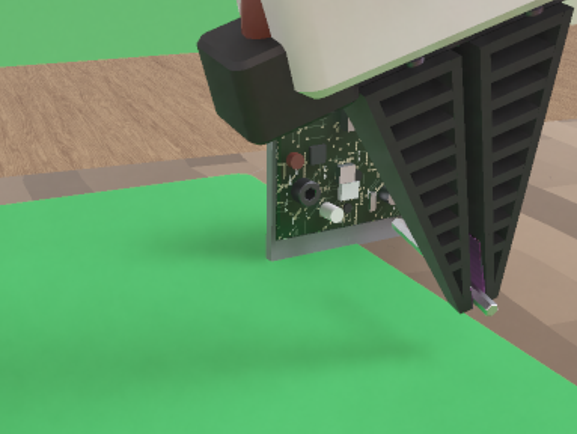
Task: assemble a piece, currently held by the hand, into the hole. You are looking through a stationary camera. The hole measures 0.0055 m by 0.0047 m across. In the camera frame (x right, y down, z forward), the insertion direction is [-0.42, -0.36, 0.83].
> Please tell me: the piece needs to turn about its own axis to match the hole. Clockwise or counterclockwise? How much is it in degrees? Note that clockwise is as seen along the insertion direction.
Hard to tell from this view: probably between 43° clockwise and 5° clockwise. A closer look or another angle would help.
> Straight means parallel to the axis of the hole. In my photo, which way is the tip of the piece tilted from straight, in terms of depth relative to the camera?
Away from the camera
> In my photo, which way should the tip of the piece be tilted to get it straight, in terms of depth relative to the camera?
Toward the camera
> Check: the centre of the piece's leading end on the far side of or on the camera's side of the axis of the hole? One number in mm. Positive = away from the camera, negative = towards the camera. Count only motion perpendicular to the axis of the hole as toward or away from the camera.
+8.6
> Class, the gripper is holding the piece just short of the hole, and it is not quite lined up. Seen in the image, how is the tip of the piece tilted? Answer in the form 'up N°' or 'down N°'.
up 11°
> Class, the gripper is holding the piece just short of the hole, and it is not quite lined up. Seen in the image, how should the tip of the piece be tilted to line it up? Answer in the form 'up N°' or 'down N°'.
down 11°
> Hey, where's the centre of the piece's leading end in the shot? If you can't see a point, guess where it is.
(396, 222)
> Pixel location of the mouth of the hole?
(310, 194)
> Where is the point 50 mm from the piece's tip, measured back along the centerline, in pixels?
(471, 291)
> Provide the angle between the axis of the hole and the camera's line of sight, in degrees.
37°
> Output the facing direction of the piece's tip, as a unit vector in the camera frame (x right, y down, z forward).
[-0.31, -0.51, 0.80]
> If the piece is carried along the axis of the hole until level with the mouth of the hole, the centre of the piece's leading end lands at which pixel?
(330, 191)
